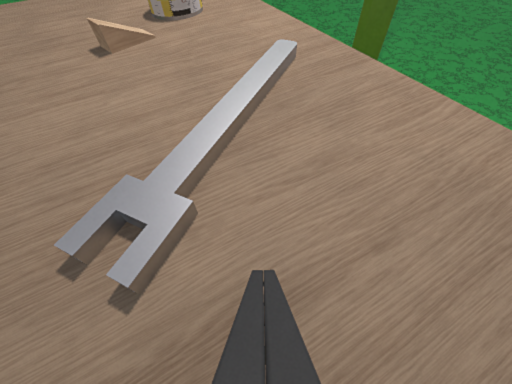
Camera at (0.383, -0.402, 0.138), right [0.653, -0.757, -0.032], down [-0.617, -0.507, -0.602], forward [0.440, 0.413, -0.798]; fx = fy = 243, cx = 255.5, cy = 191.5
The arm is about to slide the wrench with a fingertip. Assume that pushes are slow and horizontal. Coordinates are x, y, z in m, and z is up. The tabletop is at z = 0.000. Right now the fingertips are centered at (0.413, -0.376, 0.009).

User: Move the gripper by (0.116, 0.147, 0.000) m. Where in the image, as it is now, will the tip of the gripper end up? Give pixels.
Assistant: (223, 89)

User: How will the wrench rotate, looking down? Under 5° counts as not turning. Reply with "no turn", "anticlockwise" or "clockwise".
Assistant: anticlockwise

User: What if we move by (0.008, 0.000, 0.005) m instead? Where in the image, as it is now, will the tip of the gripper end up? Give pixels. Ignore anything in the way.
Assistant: (273, 264)

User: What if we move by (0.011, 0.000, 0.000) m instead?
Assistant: (275, 264)

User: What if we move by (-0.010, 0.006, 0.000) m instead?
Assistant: (242, 287)
